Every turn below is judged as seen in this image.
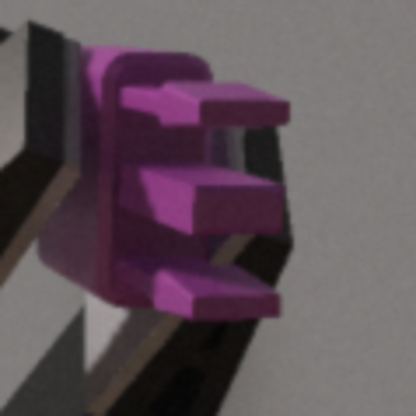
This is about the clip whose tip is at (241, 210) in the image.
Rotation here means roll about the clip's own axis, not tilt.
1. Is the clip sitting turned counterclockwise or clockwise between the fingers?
counterclockwise
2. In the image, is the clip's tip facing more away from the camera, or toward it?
toward
